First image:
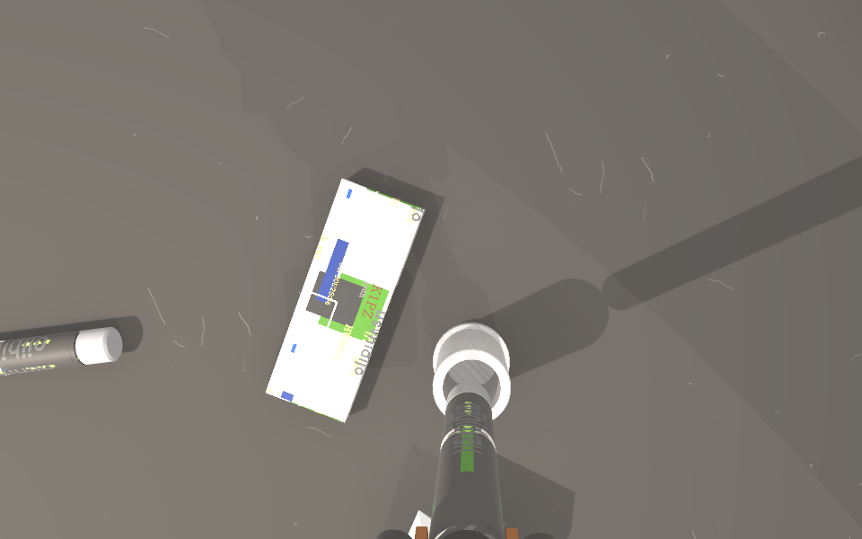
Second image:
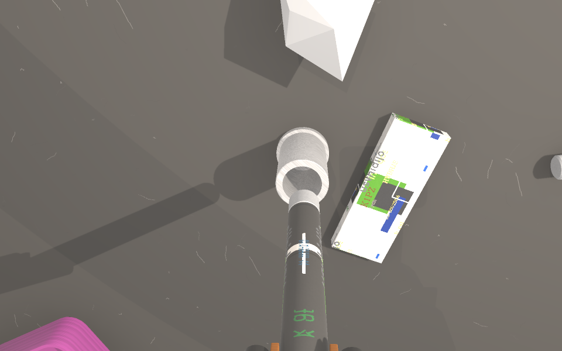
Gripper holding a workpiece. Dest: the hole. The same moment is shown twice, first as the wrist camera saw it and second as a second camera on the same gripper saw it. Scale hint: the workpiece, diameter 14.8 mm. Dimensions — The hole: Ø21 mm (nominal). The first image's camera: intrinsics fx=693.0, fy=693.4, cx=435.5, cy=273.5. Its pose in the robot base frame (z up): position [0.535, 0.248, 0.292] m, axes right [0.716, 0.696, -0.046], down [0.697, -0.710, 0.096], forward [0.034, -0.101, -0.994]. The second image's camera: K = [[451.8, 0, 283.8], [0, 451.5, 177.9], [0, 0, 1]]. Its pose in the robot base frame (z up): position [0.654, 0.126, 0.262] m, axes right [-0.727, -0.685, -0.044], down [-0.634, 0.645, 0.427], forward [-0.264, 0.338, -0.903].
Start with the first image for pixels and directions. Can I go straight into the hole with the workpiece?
Yes. It's lined up and straight, so guide it straight in.
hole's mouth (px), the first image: (471, 388)
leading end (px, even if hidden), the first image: (468, 403)
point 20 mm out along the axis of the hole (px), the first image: (472, 403)
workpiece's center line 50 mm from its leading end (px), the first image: (468, 456)
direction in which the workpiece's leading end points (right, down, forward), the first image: [0.05, -0.09, 0.99]
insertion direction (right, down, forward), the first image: [0.05, -0.10, 0.99]
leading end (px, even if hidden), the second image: (303, 201)
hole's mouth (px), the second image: (302, 184)
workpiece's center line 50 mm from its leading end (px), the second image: (304, 262)
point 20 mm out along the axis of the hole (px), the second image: (301, 202)
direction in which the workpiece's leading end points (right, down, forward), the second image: [0.04, -0.43, 0.90]
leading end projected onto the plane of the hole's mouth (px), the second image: (304, 184)
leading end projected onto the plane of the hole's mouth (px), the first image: (468, 387)
